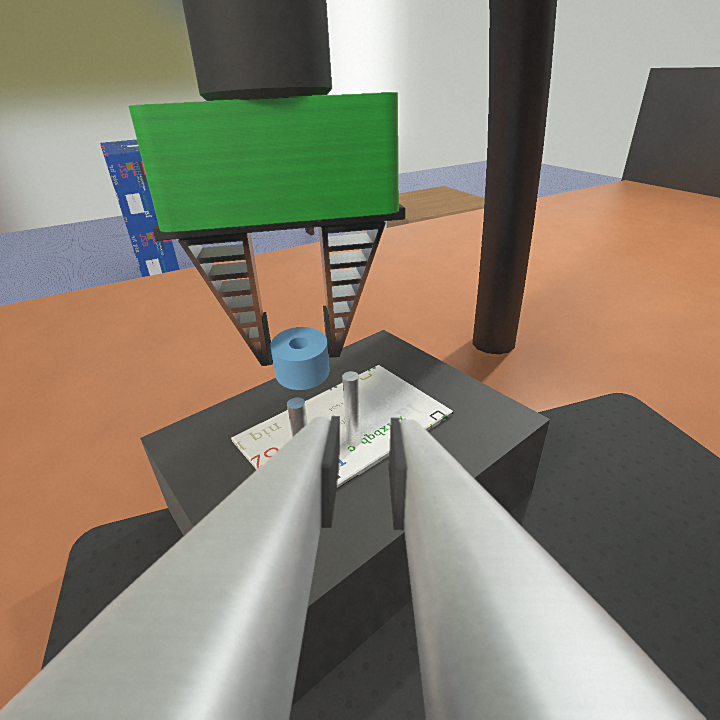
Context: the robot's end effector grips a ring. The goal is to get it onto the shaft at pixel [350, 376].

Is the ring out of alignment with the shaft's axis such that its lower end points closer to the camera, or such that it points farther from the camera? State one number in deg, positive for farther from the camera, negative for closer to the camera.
7
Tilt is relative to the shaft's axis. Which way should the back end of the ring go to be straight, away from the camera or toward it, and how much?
Away from the camera, 7 degrees.
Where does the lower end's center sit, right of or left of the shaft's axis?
left
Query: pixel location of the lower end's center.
(302, 371)
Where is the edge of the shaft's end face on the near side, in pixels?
(351, 381)
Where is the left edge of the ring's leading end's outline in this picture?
(275, 374)
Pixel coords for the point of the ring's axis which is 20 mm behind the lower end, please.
(298, 343)
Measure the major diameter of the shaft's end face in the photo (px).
17 px
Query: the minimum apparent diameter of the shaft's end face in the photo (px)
9 px
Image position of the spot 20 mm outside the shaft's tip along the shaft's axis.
(348, 346)
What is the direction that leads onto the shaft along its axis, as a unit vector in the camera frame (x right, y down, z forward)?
[0.04, 0.84, 0.54]
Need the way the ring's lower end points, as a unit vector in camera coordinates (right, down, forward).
[0.02, 0.77, 0.64]
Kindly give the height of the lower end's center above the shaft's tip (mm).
6.0 mm
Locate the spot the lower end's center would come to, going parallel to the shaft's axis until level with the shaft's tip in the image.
(303, 380)
